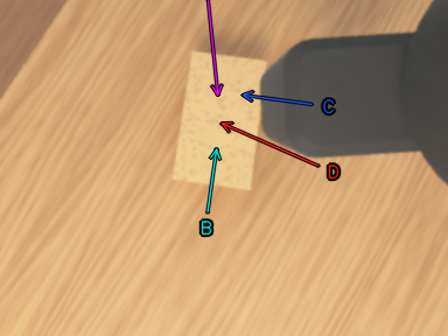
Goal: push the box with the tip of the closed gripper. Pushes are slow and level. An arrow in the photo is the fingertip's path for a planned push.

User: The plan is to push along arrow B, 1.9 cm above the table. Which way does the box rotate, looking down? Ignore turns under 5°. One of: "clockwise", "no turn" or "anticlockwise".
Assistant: no turn
